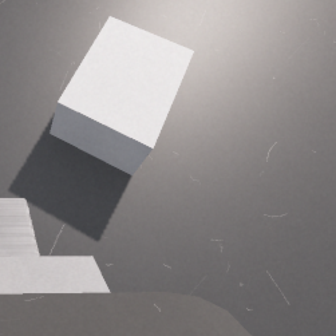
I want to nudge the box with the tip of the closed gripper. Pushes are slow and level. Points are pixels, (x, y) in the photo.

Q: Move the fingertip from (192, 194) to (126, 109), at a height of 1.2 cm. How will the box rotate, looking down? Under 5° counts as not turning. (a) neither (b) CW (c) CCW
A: b
